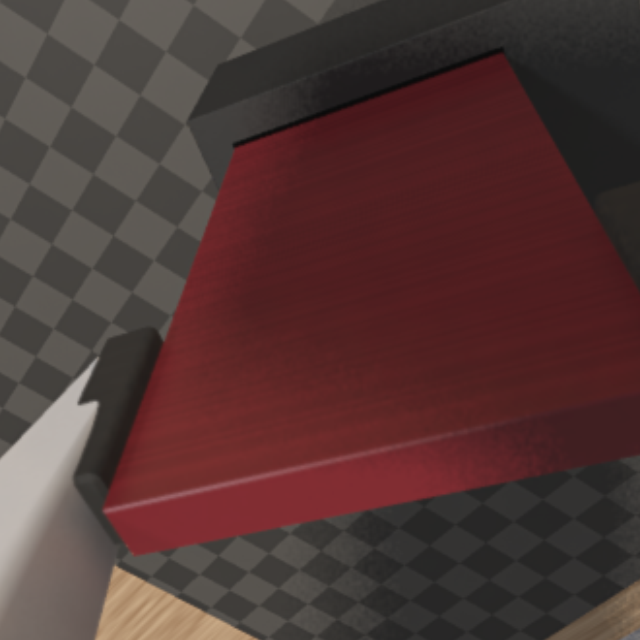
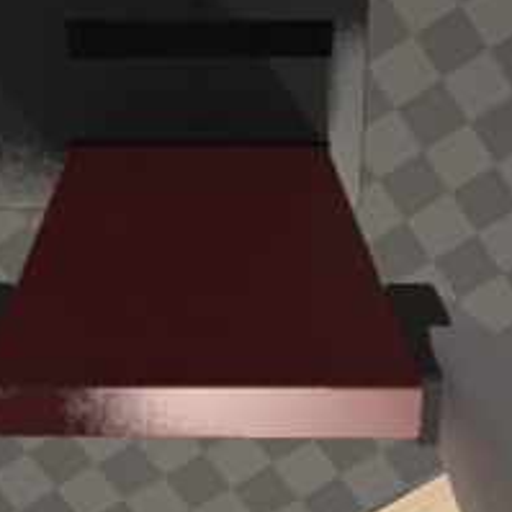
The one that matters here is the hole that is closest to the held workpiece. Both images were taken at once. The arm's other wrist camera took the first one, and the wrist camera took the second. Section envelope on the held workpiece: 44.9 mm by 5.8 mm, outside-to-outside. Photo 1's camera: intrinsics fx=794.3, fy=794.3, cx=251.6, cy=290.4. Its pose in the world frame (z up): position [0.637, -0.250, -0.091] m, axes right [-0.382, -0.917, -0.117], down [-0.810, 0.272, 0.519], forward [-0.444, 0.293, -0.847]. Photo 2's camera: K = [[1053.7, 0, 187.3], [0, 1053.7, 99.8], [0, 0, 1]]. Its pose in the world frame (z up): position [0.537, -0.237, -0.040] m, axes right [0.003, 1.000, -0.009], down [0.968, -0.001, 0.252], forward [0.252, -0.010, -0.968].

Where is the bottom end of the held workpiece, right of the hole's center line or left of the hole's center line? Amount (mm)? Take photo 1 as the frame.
right, 0.1 mm
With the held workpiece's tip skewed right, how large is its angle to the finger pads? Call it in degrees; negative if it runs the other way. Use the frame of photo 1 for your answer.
0
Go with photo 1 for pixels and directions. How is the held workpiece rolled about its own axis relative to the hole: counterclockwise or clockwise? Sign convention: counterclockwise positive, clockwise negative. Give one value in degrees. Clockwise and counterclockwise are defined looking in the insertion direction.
0
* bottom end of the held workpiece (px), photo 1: (367, 118)
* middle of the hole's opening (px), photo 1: (366, 116)
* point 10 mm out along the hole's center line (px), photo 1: (367, 138)
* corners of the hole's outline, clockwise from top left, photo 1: (231, 143), (503, 45), (513, 87), (247, 178)
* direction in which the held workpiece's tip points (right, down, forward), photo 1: [0.12, -0.52, 0.85]
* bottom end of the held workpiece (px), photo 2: (199, 161)
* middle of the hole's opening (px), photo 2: (199, 158)
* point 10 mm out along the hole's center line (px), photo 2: (199, 177)
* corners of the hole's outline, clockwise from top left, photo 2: (69, 140), (330, 140), (329, 177), (70, 177)
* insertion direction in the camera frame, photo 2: [0.01, -0.25, 0.97]
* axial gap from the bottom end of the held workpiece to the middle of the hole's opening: 1.4 mm
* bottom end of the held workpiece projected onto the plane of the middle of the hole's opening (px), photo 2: (199, 159)
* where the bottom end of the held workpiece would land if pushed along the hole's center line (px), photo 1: (367, 115)
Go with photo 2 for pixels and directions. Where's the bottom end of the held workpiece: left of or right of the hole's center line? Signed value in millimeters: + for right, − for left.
-0.1
